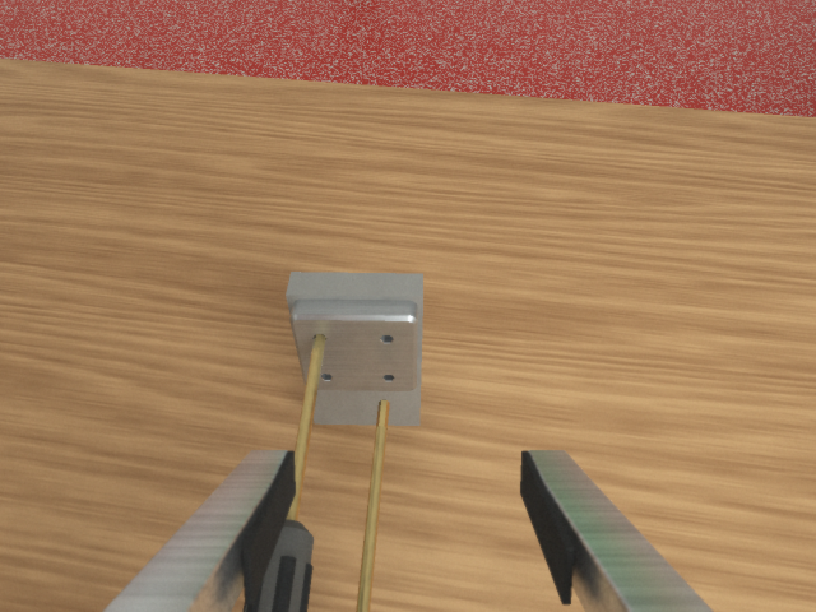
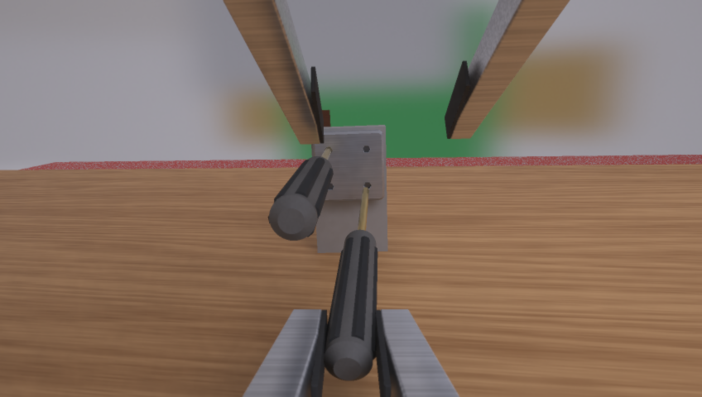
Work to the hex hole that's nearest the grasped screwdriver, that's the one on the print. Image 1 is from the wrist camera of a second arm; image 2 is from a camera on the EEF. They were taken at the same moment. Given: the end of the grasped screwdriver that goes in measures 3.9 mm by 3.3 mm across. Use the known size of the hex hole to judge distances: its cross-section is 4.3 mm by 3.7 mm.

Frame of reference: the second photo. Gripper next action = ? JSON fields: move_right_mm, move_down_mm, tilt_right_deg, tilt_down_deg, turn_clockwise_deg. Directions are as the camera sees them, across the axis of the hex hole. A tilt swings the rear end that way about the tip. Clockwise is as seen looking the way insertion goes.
{"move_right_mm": 1.1, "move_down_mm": -0.3, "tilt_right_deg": 2, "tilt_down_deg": -6, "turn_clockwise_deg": -2}
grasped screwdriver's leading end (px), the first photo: (384, 401)
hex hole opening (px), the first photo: (388, 378)
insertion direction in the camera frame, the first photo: [0.02, -0.73, 0.68]
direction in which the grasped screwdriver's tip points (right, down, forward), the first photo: [0.07, -0.80, 0.60]
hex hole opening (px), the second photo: (367, 185)
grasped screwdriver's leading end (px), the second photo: (365, 189)
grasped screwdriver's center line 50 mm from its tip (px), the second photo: (362, 225)
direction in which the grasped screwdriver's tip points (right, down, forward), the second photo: [0.07, -0.35, 0.94]
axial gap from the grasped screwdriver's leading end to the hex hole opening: 10 mm
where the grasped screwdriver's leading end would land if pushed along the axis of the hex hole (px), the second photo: (365, 186)
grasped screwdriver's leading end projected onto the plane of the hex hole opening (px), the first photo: (385, 378)
